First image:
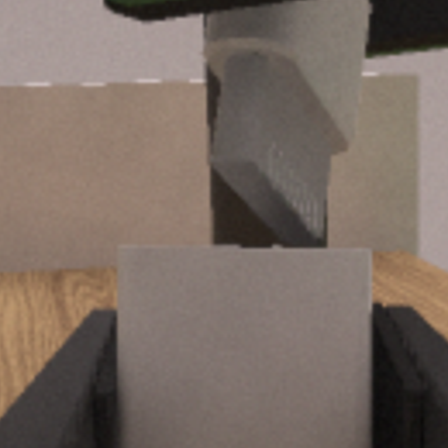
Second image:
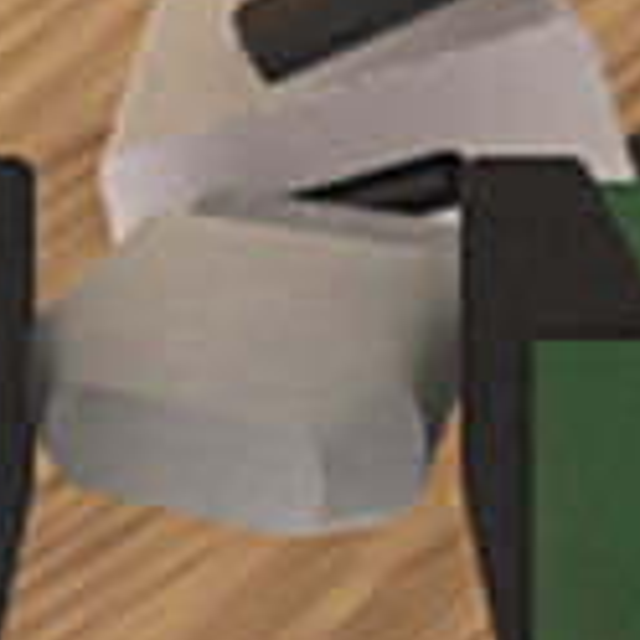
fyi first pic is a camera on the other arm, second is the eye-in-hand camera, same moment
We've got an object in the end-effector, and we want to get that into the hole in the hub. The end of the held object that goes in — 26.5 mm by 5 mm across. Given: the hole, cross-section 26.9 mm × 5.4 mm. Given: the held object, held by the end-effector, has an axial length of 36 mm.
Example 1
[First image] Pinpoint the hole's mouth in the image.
(270, 247)
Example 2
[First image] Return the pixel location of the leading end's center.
(269, 206)
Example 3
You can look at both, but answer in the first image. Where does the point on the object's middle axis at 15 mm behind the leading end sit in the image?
(285, 79)
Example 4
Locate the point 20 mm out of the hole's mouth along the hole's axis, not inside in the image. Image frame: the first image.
(271, 60)
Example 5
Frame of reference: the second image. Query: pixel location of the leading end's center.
(336, 233)
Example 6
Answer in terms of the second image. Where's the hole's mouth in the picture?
(334, 212)
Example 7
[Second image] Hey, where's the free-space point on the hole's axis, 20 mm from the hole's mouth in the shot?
(344, 319)
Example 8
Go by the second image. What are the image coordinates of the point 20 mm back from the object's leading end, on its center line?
(261, 340)
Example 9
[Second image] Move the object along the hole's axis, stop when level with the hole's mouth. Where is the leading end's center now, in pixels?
(334, 213)
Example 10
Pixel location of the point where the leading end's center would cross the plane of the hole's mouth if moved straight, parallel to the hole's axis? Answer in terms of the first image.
(268, 247)
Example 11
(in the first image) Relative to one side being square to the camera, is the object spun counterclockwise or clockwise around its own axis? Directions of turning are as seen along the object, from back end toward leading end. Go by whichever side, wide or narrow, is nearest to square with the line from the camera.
Clockwise
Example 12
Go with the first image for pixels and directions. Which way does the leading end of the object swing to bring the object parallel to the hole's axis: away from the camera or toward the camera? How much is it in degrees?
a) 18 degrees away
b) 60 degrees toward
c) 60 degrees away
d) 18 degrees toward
a
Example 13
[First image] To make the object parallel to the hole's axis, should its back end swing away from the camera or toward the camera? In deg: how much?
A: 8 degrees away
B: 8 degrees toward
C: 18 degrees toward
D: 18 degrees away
C
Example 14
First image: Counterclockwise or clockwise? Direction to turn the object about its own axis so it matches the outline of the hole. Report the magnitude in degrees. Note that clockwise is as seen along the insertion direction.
Counterclockwise, 16 degrees
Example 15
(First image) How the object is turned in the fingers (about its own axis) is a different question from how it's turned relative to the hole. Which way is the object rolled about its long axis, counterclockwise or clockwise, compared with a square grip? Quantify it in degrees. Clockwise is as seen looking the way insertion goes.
0 degrees
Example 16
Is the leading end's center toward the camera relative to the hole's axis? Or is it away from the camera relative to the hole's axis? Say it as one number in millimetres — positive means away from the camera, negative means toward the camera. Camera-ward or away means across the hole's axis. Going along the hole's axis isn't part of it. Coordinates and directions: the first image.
0
